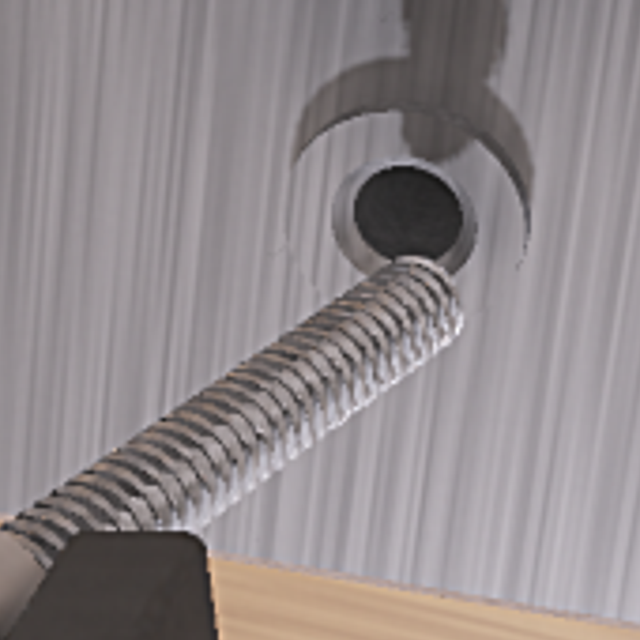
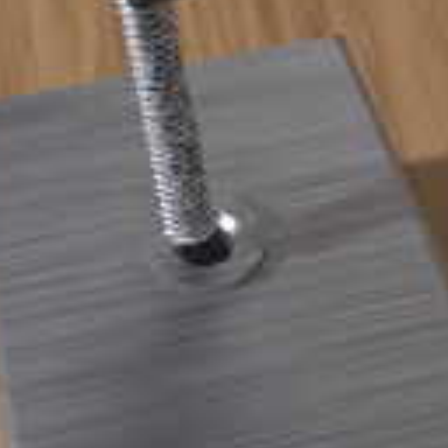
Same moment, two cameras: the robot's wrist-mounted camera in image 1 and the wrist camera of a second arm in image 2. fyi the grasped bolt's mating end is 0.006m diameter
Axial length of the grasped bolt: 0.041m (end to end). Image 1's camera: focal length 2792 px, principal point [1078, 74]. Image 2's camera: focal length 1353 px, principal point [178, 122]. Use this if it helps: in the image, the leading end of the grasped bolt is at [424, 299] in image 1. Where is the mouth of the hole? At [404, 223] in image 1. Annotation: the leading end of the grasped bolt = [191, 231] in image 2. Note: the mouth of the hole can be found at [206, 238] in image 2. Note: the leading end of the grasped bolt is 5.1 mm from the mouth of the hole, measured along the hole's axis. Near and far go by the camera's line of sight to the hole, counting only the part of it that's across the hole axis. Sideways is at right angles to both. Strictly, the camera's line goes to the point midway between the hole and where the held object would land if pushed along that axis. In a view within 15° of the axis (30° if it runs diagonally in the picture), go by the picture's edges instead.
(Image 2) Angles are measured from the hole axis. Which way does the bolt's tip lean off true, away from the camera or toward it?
Toward
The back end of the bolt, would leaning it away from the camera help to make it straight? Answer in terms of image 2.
No
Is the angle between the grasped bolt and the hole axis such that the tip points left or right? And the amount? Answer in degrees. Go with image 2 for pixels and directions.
6° right
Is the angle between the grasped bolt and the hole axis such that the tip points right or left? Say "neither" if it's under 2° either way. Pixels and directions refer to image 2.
right
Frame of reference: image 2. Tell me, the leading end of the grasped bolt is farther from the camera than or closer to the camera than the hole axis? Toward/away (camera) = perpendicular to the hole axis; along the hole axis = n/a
closer
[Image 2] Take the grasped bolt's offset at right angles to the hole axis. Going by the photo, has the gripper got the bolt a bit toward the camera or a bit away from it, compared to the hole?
A bit toward the camera, 3 mm.
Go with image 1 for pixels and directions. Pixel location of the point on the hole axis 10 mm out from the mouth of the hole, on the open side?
[364, 297]
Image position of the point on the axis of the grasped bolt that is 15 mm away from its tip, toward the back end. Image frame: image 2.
[168, 118]
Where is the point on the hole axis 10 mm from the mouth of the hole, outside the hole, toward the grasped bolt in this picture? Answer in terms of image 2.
[202, 184]
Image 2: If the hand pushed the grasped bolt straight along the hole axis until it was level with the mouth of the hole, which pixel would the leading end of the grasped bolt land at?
[193, 258]
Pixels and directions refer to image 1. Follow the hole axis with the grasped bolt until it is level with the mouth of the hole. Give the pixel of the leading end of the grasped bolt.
[442, 262]
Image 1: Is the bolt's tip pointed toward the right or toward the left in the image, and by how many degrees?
Toward the right, 19°
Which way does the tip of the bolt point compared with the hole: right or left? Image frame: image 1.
Right
